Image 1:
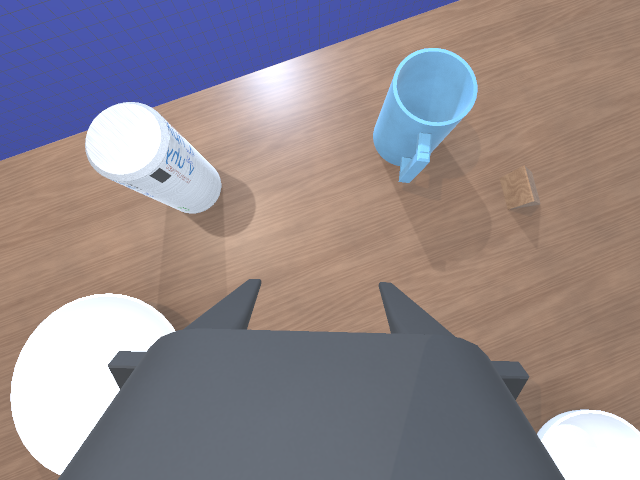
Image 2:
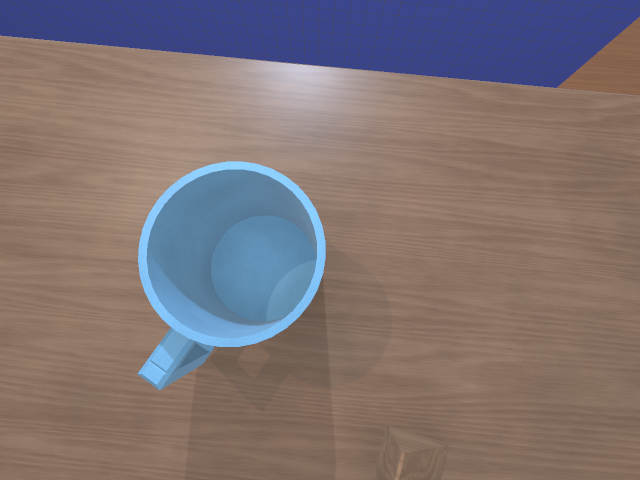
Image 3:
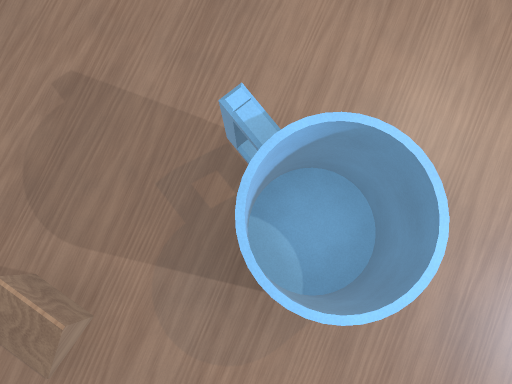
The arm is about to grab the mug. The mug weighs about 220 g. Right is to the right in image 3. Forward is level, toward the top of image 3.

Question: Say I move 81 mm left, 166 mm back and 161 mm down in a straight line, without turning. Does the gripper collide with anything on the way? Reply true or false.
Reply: false
